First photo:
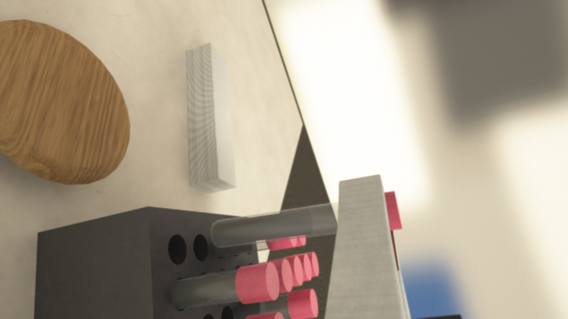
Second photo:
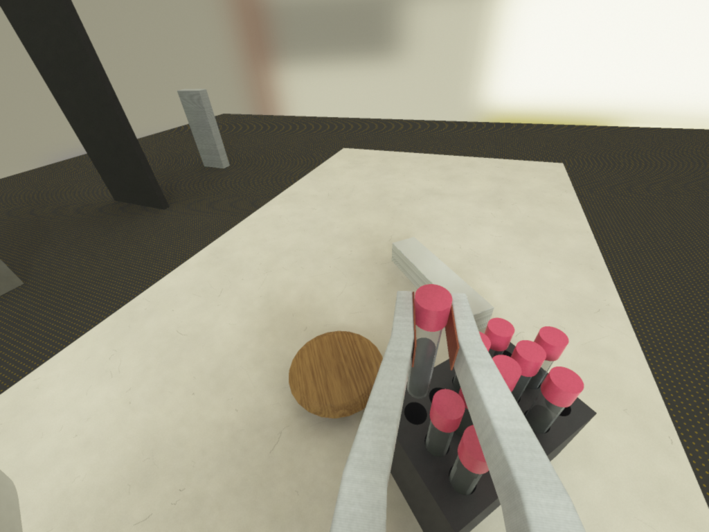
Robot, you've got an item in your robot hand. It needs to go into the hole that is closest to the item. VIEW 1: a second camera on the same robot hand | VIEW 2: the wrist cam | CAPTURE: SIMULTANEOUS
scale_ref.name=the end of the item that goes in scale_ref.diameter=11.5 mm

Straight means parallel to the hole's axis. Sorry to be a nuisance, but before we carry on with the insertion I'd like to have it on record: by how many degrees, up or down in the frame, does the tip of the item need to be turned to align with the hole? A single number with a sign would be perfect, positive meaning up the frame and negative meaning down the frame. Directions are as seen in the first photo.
-3°
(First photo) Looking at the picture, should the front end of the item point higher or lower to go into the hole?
lower
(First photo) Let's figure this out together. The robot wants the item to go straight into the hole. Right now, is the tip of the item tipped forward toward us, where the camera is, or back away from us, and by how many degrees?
Back away from us, 3 degrees.
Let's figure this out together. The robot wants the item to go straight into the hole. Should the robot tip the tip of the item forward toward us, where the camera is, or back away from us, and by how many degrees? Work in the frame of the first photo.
Forward toward us, 3 degrees.
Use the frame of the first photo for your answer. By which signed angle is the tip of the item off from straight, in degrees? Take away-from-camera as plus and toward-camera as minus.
+3°
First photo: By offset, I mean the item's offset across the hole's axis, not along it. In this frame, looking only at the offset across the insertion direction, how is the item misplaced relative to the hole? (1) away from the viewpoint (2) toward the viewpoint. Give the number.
1
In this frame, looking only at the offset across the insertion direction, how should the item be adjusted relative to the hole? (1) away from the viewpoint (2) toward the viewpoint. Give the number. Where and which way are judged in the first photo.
2
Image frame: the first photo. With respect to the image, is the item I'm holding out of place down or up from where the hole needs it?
up
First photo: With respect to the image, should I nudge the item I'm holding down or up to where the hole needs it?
down
